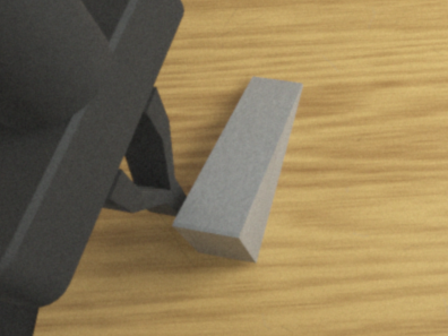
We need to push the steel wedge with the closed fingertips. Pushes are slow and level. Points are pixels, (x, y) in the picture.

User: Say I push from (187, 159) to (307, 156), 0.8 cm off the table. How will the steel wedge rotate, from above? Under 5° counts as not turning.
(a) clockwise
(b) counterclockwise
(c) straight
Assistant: a
